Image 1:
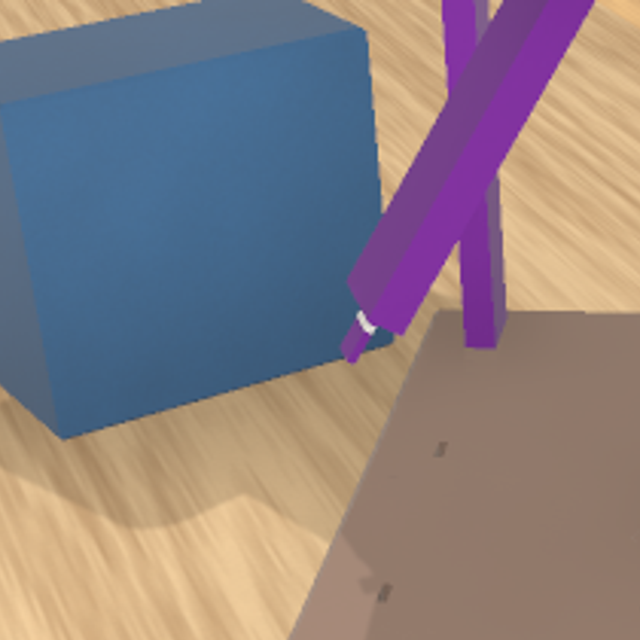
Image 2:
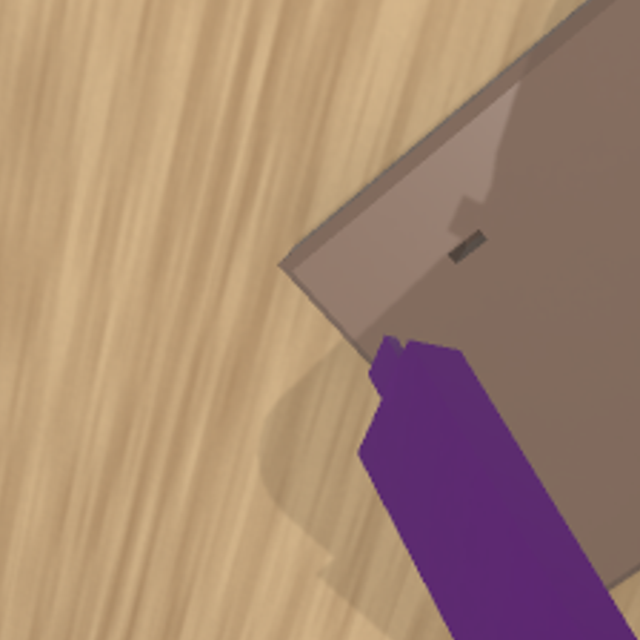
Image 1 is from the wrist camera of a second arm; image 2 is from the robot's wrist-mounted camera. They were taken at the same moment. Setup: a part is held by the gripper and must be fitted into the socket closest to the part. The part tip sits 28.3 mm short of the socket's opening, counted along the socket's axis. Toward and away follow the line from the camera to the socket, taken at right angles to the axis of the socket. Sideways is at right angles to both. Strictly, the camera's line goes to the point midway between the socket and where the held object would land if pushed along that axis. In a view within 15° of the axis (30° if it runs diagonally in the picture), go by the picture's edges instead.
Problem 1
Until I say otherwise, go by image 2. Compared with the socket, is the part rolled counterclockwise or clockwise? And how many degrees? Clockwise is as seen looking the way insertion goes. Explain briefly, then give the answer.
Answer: Across its leading end, its midline runs from [372, 374] to [390, 335]
Matched to the socket, that would run from [364, 371] to [398, 338]
So it's rolled about 25° counterclockwise
Answer: counterclockwise, 25 degrees

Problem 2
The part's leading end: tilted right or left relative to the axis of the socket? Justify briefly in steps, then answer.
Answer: Leading end at [381, 355]
20 mm back along its center line: [481, 532]
If it were straight, that would be at [311, 470]
The difference has a component of 179.4 px right
At about 16.09 px/mm, that's 179.4 / 16.09 = 11.1 mm
Its rear end leans asin(11.1 / 20) = 34° that way, so its leading end points left
Answer: left
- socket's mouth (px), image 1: [384, 593]
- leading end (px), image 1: [347, 356]
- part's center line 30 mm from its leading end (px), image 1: [493, 97]
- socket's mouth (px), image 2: [467, 247]
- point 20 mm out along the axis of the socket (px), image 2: [424, 323]
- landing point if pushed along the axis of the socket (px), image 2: [450, 241]
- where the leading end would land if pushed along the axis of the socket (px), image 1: [371, 596]

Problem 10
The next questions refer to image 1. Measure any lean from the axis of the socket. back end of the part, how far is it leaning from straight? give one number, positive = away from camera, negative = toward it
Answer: +4°
